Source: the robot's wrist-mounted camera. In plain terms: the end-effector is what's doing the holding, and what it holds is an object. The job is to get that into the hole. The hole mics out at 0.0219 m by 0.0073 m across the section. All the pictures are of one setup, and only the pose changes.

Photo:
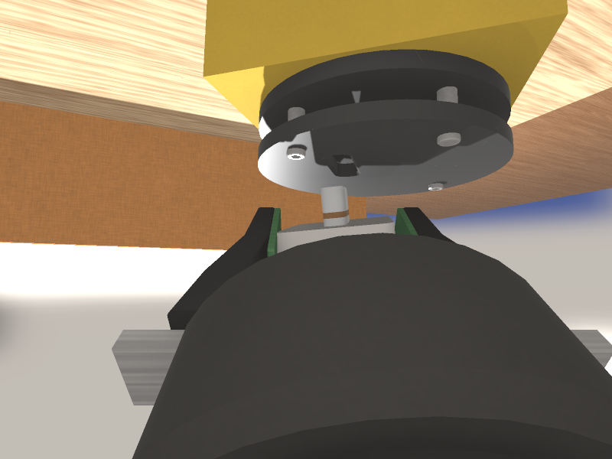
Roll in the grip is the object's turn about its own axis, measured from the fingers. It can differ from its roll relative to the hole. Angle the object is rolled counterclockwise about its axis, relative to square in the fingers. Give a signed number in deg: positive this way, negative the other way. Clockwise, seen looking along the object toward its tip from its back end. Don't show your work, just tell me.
11
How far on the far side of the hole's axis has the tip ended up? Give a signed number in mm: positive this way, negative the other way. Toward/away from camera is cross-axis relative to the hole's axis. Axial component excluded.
5
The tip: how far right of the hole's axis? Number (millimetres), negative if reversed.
-3
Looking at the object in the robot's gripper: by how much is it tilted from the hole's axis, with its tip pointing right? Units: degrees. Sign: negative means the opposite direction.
-6
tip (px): (334, 187)
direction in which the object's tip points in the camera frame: [-0.10, -0.99, -0.07]
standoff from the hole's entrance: 6 mm

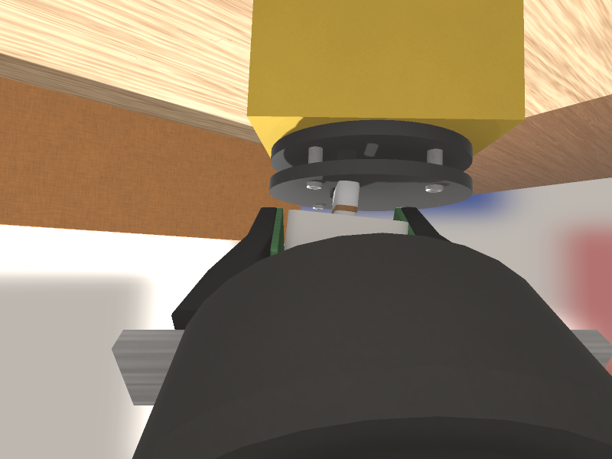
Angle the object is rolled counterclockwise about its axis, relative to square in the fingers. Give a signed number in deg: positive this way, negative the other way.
0
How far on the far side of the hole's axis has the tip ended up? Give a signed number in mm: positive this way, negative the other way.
-17
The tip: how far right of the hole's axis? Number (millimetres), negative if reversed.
1
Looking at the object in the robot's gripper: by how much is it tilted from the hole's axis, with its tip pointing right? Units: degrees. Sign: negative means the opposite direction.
4
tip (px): (345, 187)
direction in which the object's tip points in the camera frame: [0.11, -0.99, 0.08]
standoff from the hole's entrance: 1 mm

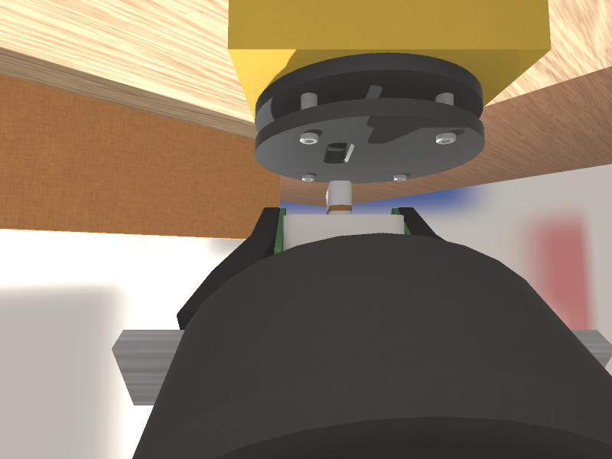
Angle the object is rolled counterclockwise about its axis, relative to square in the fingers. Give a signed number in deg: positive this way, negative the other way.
0
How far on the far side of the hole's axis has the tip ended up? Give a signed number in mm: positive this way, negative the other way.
0
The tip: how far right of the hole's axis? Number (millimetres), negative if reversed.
0
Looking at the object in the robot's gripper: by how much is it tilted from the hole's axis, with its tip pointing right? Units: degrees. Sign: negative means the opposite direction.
0
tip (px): (338, 187)
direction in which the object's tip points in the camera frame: [0.00, -1.00, 0.09]
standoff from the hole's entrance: 12 mm

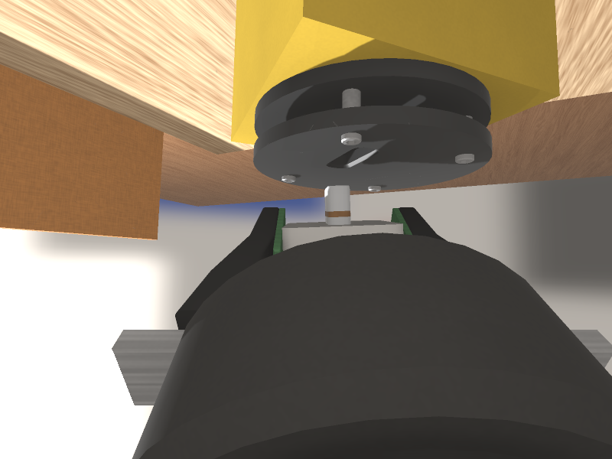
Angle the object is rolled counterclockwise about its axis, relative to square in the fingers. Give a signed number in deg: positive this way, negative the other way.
0
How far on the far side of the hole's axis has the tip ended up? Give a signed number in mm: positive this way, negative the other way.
4
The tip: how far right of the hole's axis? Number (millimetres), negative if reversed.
-5
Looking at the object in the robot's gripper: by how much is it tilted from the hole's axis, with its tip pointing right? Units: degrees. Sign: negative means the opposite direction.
-2
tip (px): (336, 187)
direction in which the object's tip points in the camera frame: [-0.03, -1.00, -0.06]
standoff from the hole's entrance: 9 mm

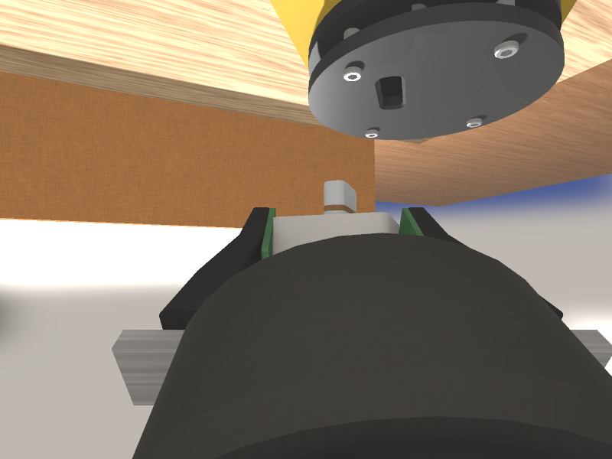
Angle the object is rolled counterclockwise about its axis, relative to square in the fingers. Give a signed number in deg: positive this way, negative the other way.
20
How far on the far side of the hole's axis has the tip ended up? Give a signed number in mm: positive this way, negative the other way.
3
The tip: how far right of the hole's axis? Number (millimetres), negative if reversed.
-17
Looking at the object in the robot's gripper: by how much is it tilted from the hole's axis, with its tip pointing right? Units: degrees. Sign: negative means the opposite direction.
0
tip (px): (341, 187)
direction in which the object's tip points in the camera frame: [0.00, -1.00, 0.09]
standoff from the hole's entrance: 31 mm

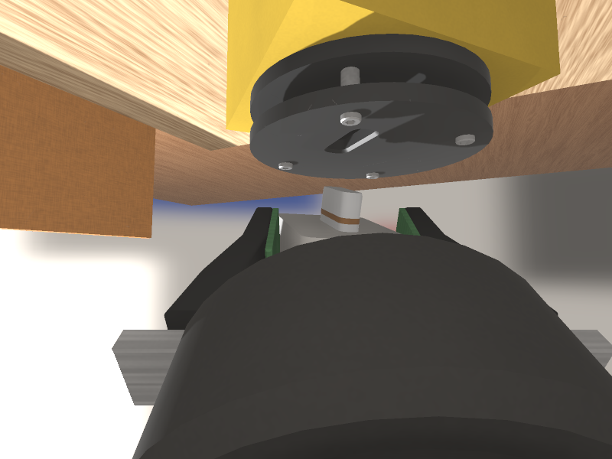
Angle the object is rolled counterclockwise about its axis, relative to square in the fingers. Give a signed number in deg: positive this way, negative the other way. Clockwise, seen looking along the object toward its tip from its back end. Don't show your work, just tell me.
-16
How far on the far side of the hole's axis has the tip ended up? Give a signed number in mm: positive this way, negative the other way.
5
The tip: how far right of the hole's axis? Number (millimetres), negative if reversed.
-3
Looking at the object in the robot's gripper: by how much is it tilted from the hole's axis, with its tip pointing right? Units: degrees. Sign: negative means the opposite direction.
7
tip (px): (341, 189)
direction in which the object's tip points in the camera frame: [0.09, -0.98, -0.20]
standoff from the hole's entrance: 14 mm
